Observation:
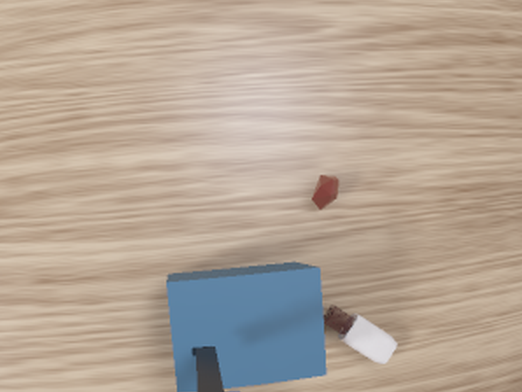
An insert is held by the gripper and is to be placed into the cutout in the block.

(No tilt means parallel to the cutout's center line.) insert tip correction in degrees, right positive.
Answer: -2.2

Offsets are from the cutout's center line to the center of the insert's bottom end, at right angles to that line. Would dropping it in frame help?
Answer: Yes
